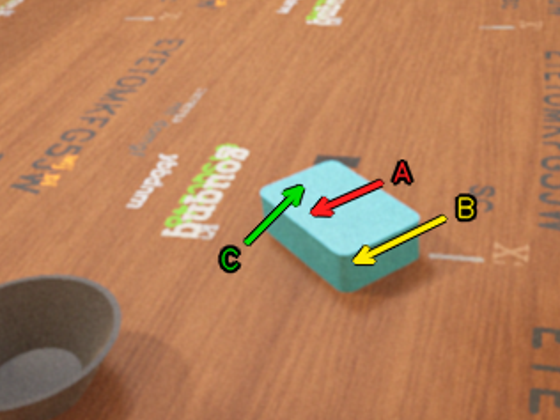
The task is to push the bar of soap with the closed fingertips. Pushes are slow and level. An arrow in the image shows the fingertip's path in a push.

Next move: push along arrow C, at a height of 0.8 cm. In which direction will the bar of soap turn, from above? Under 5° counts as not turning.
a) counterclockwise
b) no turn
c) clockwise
c
